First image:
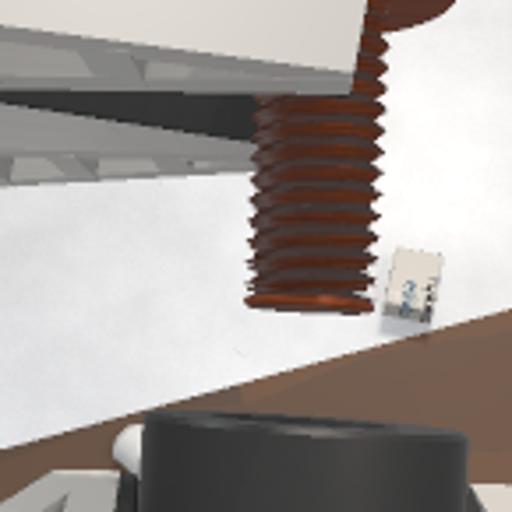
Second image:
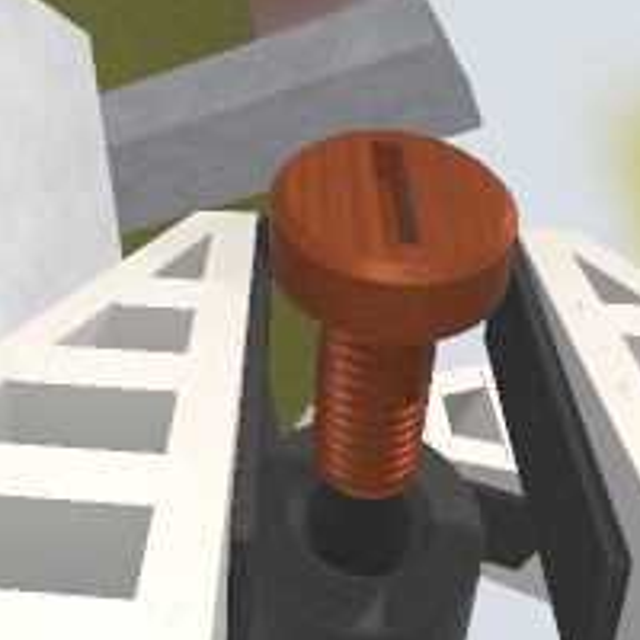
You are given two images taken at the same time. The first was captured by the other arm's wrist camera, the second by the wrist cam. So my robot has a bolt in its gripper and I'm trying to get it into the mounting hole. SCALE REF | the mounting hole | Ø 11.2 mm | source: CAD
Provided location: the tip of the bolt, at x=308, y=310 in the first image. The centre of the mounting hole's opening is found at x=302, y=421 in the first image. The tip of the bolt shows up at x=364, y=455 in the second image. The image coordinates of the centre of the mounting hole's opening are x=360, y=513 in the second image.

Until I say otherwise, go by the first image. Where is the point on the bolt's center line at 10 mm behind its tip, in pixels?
x=315, y=177
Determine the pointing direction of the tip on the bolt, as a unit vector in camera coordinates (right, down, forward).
[-0.06, 1.00, -0.06]
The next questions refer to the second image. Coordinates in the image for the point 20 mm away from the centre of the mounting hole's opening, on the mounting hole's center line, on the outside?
x=376, y=363
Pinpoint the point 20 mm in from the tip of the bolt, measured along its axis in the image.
x=382, y=290
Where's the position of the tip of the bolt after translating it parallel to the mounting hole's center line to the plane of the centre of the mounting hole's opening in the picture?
x=358, y=513
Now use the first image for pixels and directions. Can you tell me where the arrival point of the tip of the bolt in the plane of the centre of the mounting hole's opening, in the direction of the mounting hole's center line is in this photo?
x=302, y=421
